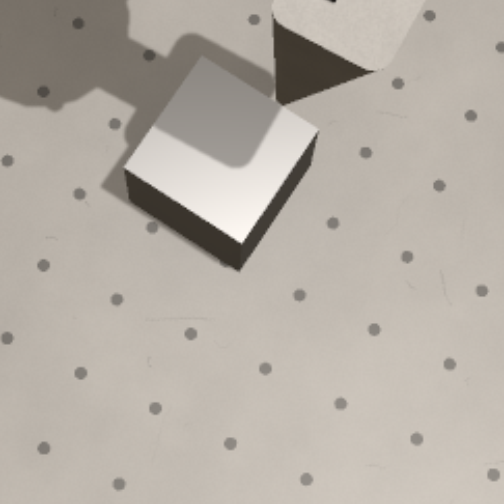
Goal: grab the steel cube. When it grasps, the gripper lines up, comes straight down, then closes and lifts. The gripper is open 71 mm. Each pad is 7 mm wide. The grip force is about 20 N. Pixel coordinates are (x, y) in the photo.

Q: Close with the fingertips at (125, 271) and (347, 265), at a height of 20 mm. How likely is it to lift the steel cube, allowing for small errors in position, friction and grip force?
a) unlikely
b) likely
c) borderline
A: a
